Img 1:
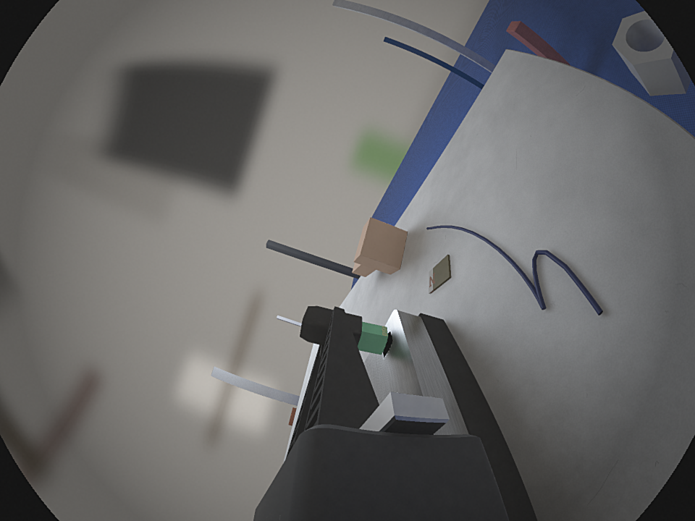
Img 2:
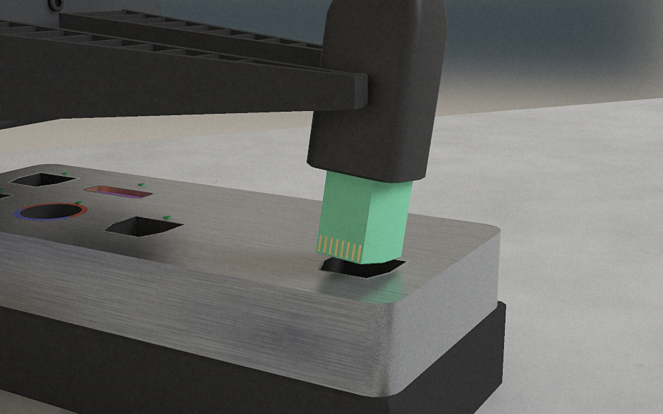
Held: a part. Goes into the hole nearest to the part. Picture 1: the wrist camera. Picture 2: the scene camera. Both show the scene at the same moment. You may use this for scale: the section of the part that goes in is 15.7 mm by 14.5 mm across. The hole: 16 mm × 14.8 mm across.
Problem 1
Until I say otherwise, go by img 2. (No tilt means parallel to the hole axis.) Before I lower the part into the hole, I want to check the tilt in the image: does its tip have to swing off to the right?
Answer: Yes
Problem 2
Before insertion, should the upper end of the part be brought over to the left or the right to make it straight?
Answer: left
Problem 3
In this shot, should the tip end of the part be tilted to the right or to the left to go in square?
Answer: It should be tilted to the right.
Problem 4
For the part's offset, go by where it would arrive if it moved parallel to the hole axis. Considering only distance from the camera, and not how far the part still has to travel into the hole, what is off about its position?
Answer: It is too close to the camera
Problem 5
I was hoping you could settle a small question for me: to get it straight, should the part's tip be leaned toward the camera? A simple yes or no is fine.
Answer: No
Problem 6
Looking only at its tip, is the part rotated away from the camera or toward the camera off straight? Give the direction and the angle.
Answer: Toward the camera, 4.4°
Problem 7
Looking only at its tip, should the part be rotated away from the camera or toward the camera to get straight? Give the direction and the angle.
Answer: Away from the camera, 4.4°
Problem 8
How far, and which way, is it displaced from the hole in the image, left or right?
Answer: 1.2 mm left
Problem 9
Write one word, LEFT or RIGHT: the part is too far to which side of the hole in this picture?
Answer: LEFT
